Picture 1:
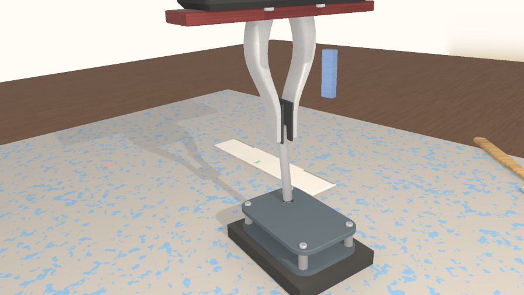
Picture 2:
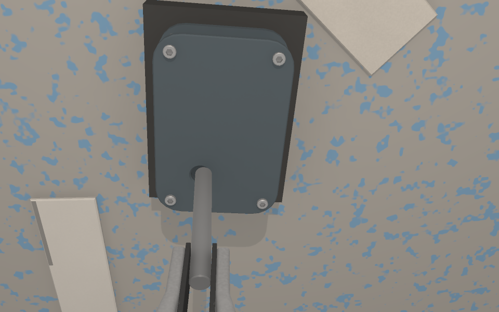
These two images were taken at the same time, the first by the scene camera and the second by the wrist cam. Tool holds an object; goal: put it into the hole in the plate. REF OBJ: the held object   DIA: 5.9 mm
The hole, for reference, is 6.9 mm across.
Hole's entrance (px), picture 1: (287, 200)
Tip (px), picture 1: (287, 199)
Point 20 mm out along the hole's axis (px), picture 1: (287, 172)
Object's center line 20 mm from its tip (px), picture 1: (285, 170)
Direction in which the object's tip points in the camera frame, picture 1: [0.10, 0.94, 0.32]
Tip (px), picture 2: (203, 173)
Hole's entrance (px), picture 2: (200, 175)
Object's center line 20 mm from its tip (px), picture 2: (202, 209)
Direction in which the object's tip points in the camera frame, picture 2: [-0.07, -0.55, 0.83]
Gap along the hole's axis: 1.6 mm
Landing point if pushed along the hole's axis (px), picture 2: (203, 171)
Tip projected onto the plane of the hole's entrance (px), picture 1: (287, 201)
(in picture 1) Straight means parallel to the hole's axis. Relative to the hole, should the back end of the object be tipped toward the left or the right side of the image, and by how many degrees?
Toward the right side, 4 degrees
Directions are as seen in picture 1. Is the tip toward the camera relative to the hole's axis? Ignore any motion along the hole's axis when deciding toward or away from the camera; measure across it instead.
Yes
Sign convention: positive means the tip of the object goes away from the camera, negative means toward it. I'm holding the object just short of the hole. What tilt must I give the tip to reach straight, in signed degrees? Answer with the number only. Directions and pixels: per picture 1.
3
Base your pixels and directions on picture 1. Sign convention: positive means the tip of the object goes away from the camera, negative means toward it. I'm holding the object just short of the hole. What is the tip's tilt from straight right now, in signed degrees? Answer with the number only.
-3
